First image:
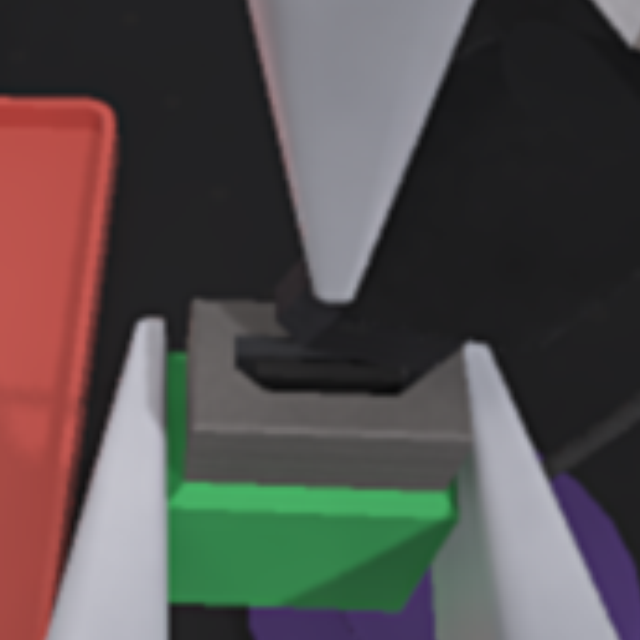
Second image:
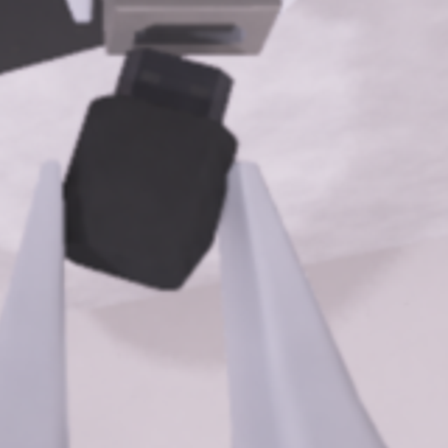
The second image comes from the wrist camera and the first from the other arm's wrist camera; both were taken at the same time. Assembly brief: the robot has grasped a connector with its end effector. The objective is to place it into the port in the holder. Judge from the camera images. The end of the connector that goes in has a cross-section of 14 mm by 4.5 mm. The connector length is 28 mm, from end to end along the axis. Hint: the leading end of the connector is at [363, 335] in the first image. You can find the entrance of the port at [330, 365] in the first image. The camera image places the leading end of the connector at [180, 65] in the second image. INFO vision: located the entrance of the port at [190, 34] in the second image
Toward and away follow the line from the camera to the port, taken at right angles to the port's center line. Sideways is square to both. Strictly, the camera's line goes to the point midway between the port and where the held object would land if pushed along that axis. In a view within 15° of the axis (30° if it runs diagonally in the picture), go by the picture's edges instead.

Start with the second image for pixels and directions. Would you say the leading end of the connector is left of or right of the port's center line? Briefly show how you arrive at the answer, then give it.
Leading end at [180, 65], port at [190, 34]
Gap along the axis ≈ 4.7 mm
Pushed straight in, it lands at [177, 34]
Its miss has a component of 13.0 px left
Scale that way ≈ 7.97 px/mm
Offset = 13.0 / 7.97 = 1.6 mm
So: Left
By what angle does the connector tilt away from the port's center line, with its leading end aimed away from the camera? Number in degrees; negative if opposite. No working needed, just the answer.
5
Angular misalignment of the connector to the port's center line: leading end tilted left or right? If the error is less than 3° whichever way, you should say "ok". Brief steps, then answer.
Leading end at [180, 65]
20 mm back along its center line: [139, 203]
If it were straight, that would be at [192, 212]
The difference has a component of 50.8 px left
At about 8.59 px/mm, that's 50.8 / 8.59 = 5.9 mm
Its tail end leans asin(5.9 / 20) = 17° that way, so its leading end points right
So: Right
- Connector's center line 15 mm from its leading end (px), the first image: [479, 227]
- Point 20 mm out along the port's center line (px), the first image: [380, 209]
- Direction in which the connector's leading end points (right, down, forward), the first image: [-0.30, 0.43, 0.85]
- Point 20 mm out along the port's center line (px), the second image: [203, 176]
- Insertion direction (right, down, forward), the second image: [0.00, -0.92, 0.39]
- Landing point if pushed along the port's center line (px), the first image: [352, 366]
